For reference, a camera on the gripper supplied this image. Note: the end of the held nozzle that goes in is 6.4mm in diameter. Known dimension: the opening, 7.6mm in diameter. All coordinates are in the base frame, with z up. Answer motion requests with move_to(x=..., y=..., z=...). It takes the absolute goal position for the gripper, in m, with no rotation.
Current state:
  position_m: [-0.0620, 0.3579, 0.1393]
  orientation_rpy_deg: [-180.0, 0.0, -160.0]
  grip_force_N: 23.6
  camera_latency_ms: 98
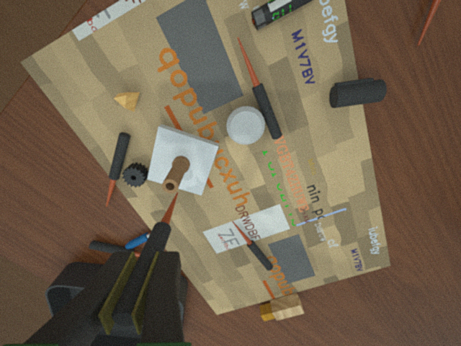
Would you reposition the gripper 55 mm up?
move_to(x=-0.0620, y=0.3579, z=0.1943)
